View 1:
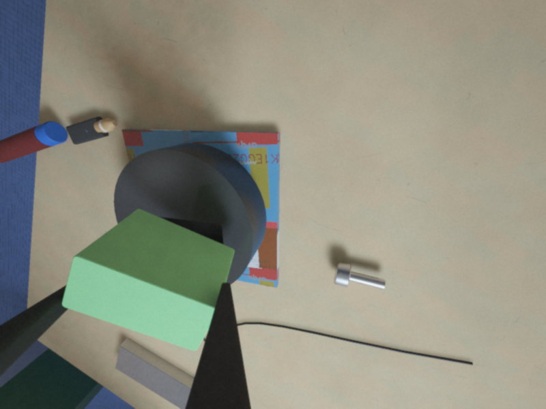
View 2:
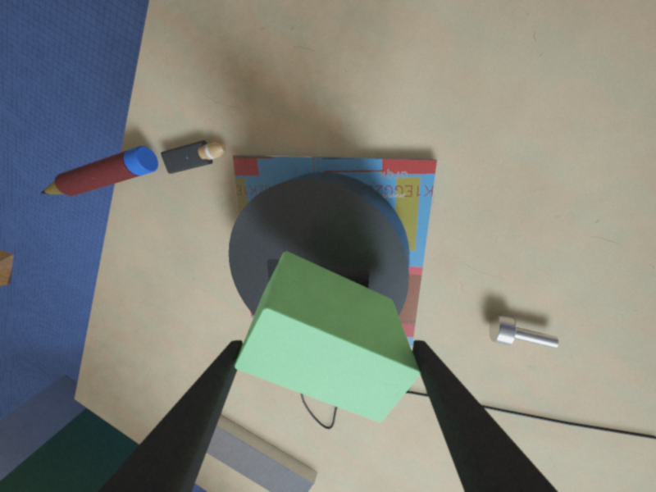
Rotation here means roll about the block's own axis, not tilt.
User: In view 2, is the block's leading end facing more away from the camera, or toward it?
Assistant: Away
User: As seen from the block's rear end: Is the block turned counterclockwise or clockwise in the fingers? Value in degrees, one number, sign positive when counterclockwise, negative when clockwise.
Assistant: -27
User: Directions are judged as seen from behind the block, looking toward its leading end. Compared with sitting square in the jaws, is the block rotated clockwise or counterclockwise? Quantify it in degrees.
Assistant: Clockwise, 27°
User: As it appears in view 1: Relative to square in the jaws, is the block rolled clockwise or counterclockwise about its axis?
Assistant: Clockwise
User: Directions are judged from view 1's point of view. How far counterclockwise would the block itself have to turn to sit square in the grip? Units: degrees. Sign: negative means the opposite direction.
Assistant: +27
